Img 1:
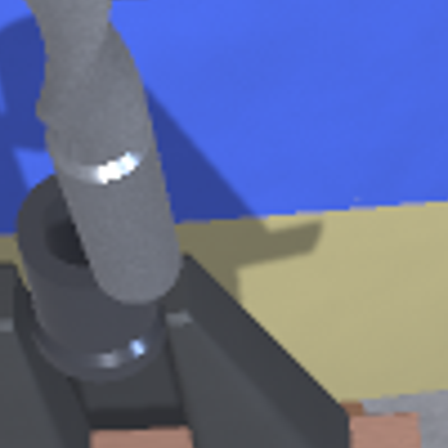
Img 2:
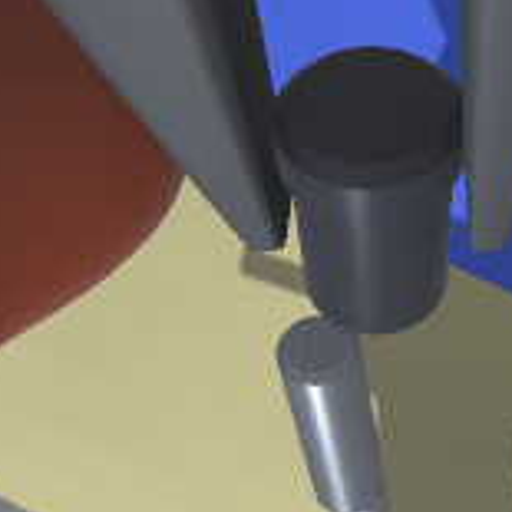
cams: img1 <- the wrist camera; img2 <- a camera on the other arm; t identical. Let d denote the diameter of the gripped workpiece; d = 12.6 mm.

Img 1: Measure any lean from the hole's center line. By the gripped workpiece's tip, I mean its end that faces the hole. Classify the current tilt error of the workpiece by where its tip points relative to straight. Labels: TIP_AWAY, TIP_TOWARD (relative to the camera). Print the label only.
TIP_AWAY
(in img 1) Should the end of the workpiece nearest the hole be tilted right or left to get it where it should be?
left
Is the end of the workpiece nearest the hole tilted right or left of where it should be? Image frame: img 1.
right
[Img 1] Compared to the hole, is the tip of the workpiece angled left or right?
Right.
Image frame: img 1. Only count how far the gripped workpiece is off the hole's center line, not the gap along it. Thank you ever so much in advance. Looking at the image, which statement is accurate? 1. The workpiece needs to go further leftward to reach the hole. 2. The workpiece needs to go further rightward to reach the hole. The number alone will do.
1
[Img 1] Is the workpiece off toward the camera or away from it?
toward
